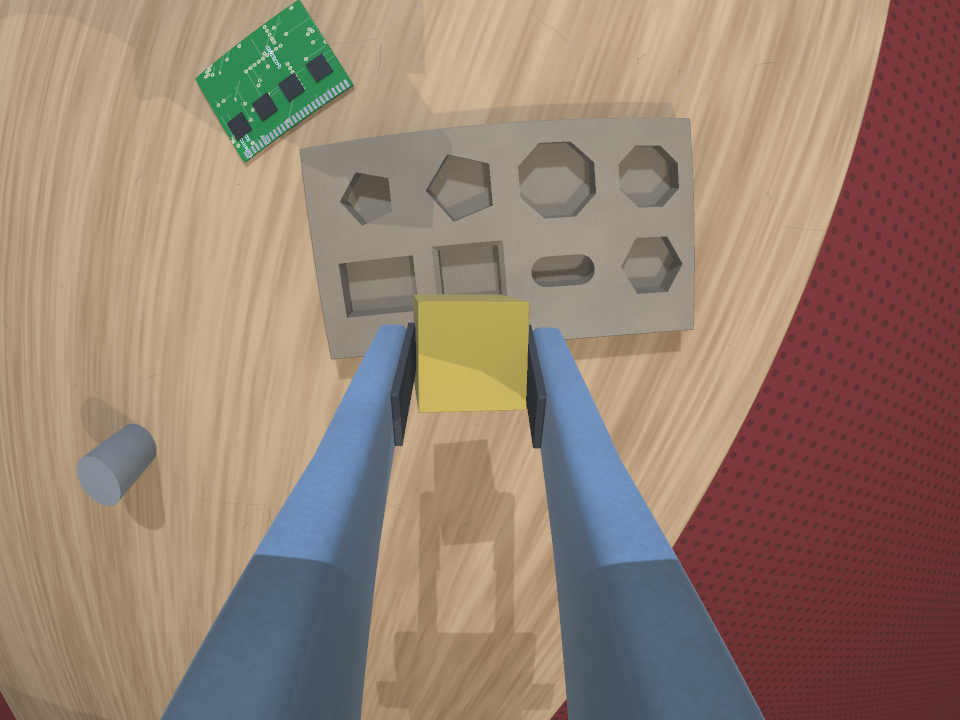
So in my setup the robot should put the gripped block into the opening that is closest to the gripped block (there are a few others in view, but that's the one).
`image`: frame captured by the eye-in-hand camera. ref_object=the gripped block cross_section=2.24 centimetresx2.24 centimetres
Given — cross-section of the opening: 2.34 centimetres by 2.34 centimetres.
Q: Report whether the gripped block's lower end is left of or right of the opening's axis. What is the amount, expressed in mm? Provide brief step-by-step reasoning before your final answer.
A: Leading end at (457, 337), opening at (470, 278)
Gap along the axis ≈ 72.7 mm
Pushed straight in, it lands at (465, 282)
Its miss has a component of 4.4 px left
Scale that way ≈ 2.58 px/mm
Offset = 4.4 / 2.58 = 1.7 mm
=> 1.7 mm left
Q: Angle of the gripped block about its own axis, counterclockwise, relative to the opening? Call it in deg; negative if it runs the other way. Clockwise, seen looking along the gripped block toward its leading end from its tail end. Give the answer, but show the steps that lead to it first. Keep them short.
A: Across its leading end, its midline runs from (413, 338) to (499, 337)
Matched to the opening, that would run from (413, 343) to (499, 332)
So it's rolled about 7° clockwise
=> -7
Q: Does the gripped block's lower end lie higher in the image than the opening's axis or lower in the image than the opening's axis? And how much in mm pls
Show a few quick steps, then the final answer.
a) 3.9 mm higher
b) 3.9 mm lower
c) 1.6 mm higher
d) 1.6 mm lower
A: Leading end at (457, 337), opening at (470, 278)
Gap along the axis ≈ 72.7 mm
Pushed straight in, it lands at (465, 282)
Its miss has a component of 4.1 px down in the image
Scale that way ≈ 2.52 px/mm
Offset = 4.1 / 2.52 = 1.6 mm
=> d
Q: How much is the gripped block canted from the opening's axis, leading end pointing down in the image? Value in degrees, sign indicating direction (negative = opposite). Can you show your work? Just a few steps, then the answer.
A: Leading end at (457, 337)
30 mm back along its center line: (473, 356)
If it were straight, that would be at (450, 381)
The difference has a component of 23.6 px up in the image
At about 4.59 px/mm, that's 23.6 / 4.59 = 5.1 mm
Its tail end leans asin(5.1 / 30) = 10° that way, so its leading end points down in the image
=> 10
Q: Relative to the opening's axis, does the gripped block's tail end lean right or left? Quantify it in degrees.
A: 9 deg right
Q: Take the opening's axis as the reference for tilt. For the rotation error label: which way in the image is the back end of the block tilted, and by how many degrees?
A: Right, 9°
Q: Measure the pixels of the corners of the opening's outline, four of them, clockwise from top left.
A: (437, 251), (498, 245), (502, 304), (443, 309)
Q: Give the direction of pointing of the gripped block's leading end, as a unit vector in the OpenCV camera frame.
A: [-0.15, -0.17, 0.97]
